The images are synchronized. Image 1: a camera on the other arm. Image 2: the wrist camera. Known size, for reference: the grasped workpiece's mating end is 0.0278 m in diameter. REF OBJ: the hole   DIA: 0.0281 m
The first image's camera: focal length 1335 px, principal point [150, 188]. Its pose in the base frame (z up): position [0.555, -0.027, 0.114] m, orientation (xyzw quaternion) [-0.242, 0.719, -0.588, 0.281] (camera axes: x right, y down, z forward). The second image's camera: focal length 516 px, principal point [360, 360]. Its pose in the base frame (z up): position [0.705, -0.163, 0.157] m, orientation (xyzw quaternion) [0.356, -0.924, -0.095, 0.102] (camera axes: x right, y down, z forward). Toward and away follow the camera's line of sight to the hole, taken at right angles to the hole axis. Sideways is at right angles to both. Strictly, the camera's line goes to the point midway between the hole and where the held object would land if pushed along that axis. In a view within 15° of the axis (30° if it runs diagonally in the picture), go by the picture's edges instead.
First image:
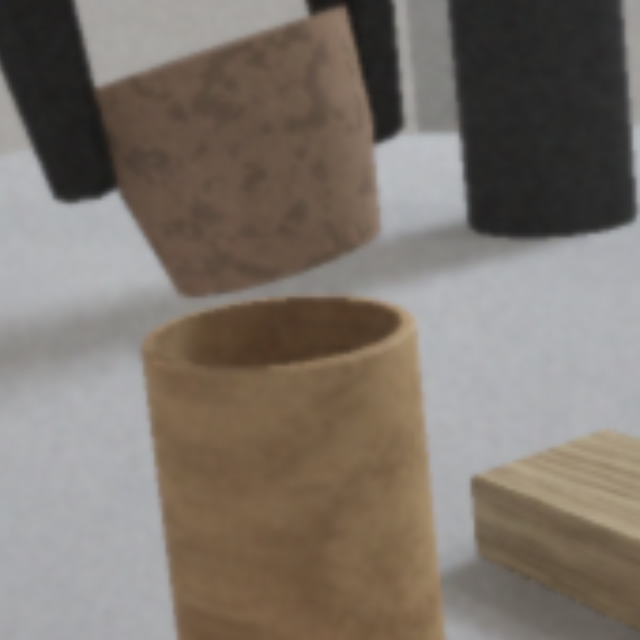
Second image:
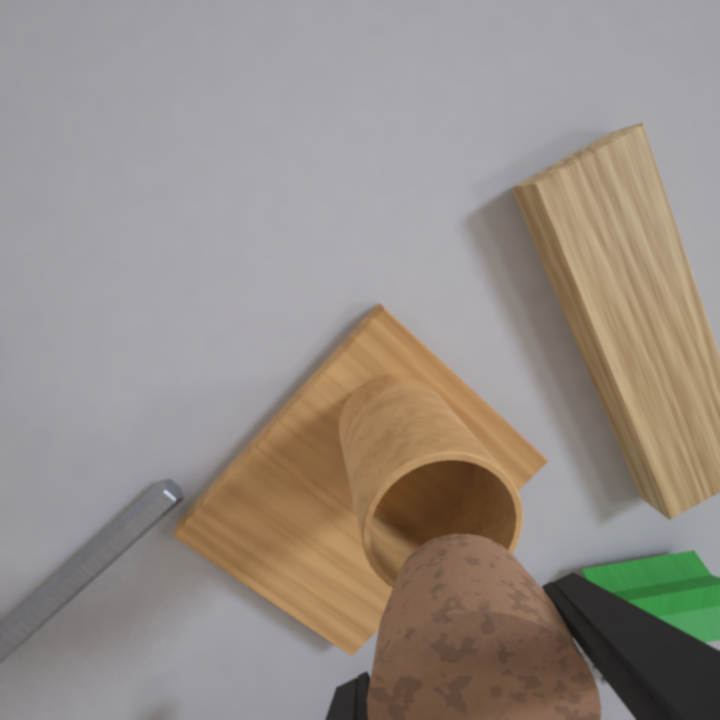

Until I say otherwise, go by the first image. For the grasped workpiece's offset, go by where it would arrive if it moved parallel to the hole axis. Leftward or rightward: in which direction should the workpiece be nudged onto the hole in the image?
Leftward
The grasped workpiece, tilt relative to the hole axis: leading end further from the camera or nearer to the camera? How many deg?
nearer, 2°
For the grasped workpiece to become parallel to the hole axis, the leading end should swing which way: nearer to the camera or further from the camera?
further
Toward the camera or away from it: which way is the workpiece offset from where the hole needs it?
Toward
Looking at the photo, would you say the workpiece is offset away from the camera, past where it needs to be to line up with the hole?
No
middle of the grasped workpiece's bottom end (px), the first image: [278, 258]
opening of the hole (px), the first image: [276, 329]
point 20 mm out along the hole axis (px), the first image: [257, 155]
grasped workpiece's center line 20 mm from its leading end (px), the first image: [220, 81]
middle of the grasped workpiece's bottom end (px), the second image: [461, 593]
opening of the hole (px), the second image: [444, 529]
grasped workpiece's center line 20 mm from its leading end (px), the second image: [478, 690]
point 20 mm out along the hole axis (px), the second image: [481, 604]
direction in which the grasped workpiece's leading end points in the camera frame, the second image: [0.08, -0.21, 0.97]
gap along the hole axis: 9.5 mm
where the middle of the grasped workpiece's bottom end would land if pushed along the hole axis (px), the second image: [446, 559]
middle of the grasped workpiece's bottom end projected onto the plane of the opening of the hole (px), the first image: [287, 344]
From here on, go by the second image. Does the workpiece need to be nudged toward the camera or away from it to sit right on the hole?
Toward it
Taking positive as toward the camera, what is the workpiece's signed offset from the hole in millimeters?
-6.2 mm
